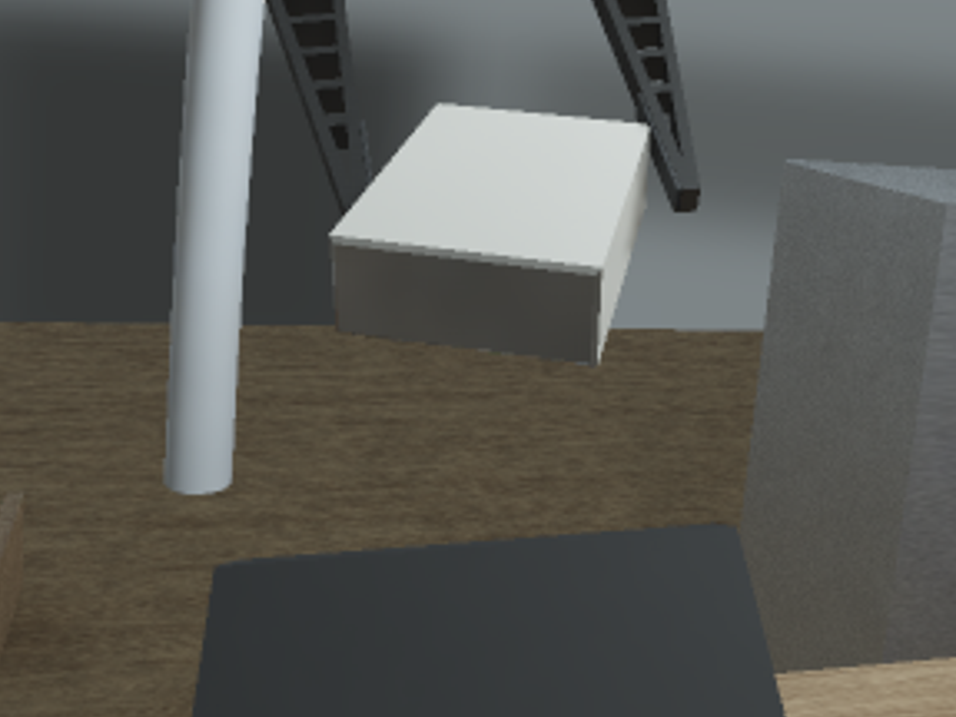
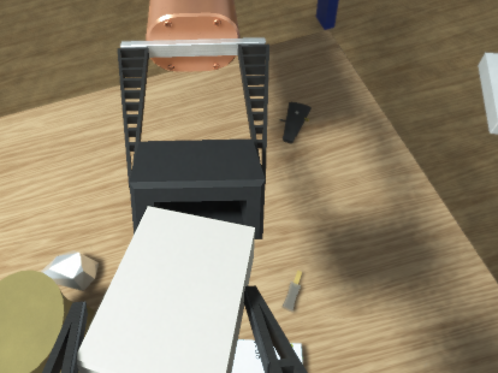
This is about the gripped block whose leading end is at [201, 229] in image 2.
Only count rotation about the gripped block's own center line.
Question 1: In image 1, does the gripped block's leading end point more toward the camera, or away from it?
toward
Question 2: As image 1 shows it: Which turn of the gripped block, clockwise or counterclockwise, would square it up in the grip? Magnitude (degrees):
counterclockwise, 4°
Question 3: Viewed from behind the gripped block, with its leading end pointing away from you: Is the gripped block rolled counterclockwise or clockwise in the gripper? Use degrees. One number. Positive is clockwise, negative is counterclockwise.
-4
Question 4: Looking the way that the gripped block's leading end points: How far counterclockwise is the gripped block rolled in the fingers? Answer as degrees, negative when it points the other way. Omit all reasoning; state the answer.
4
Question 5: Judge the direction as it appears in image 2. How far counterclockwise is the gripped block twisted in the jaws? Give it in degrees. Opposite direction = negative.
4
